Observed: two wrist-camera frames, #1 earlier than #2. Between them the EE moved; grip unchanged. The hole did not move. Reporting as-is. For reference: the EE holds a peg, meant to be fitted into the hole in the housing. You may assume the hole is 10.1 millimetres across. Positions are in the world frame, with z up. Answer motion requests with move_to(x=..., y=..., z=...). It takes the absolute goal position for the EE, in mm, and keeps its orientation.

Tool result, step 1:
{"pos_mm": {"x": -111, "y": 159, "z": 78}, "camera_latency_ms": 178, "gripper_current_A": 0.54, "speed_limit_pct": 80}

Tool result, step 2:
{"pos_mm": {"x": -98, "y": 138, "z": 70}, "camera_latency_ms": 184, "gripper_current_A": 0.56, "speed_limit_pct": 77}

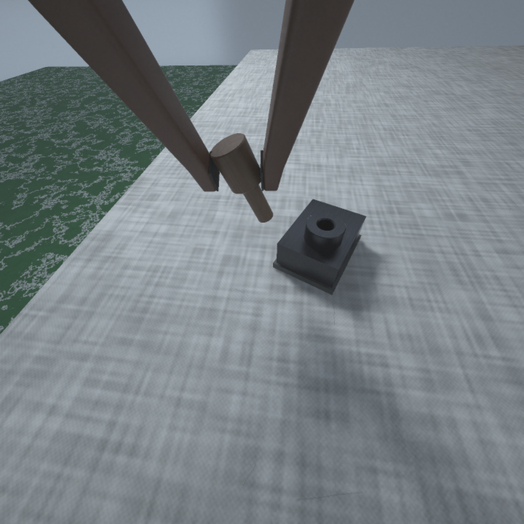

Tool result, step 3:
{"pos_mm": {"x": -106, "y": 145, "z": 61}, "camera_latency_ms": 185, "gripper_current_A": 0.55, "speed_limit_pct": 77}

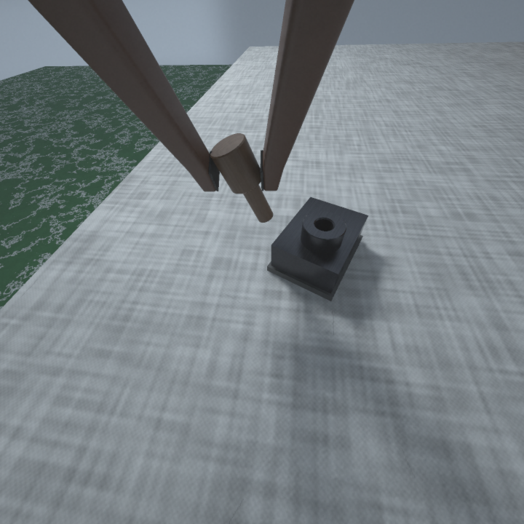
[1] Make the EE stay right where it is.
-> move_to(x=-106, y=145, z=61)
